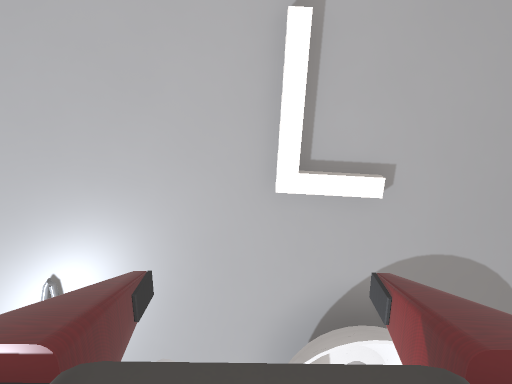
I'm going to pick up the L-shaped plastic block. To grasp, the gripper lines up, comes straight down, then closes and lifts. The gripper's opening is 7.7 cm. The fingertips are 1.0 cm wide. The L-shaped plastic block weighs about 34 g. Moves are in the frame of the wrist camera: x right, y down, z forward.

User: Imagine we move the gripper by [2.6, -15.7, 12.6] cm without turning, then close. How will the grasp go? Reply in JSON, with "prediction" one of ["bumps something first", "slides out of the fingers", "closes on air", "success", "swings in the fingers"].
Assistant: {"prediction": "success"}

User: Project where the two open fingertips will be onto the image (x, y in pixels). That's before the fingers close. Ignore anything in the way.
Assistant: [240, 19] and [347, 19]

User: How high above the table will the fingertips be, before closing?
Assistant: 0.3 cm
